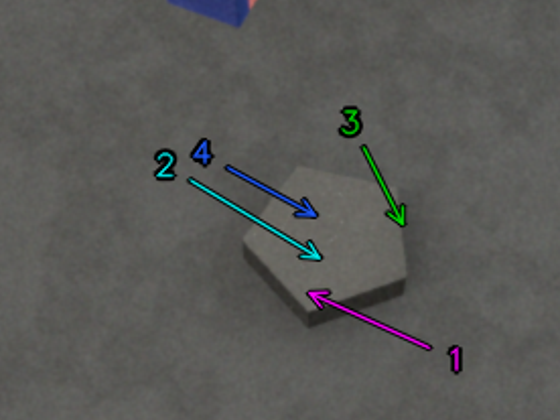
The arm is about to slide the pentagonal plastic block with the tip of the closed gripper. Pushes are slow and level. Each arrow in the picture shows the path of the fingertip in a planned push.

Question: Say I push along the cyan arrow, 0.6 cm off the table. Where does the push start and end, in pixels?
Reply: From [190, 180] to [318, 257]

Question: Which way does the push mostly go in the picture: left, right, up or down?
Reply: right

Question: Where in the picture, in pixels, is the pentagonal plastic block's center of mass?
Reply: [329, 244]

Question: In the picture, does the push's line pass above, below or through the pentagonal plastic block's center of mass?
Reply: Below it

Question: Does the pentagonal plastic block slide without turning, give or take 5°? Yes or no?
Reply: No
